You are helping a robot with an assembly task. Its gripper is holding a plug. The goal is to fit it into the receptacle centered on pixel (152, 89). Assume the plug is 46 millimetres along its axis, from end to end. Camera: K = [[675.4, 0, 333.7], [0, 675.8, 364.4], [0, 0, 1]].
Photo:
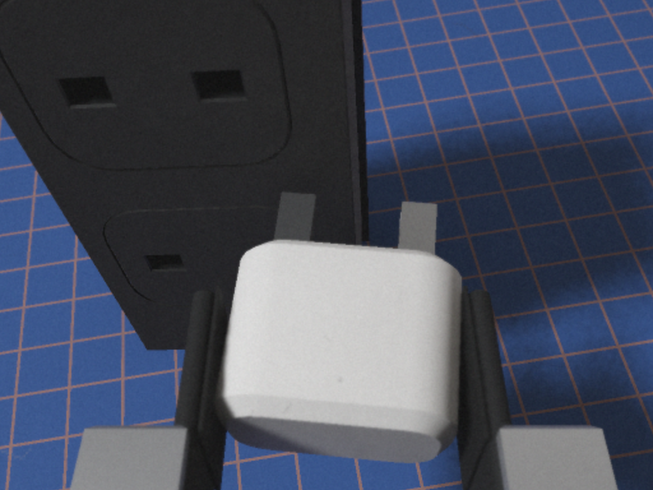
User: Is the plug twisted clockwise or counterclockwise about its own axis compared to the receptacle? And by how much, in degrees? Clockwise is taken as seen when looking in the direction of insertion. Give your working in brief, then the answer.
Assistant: Across its tip, its midline runs from (282, 196) to (435, 208)
Matched to the receptacle, that would run from (283, 199) to (436, 205)
So it's rolled about 4° clockwise
Final answer: Clockwise, 4°

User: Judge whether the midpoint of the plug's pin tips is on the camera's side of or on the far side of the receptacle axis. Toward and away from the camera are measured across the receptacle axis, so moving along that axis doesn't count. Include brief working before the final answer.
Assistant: Tip at (358, 202), receptacle at (152, 89)
Gap along the axis ≈ 4.8 mm
Pushed straight in, it lands at (358, 183)
Its miss has a component of 65.1 px away from the camera
Scale that way ≈ 4.38 px/mm
Offset = 65.1 / 4.38 = 14.9 mm
Final answer: Far side

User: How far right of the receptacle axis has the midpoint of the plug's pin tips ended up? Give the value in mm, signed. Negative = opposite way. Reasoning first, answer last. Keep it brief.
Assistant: Tip at (358, 202), receptacle at (152, 89)
Gap along the axis ≈ 4.8 mm
Pushed straight in, it lands at (358, 183)
Its miss has a component of 212.8 px right
Scale that way ≈ 5.78 px/mm
Offset = 212.8 / 5.78 = 36.8 mm
Final answer: 36.8

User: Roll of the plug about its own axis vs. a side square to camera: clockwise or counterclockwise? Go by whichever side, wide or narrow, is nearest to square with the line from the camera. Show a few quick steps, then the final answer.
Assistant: Across its tip, its midline runs from (282, 196) to (435, 208)
Square to the camera, that would run from (282, 194) to (435, 211)
So it's rolled about 3° counterclockwise
Final answer: Counterclockwise

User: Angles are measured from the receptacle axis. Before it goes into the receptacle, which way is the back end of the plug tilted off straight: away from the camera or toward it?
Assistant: The back end is tilted 5° away from the camera.

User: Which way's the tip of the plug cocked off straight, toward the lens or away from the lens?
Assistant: Toward

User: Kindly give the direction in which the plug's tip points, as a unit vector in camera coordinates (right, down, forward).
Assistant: [0.10, -0.91, 0.41]
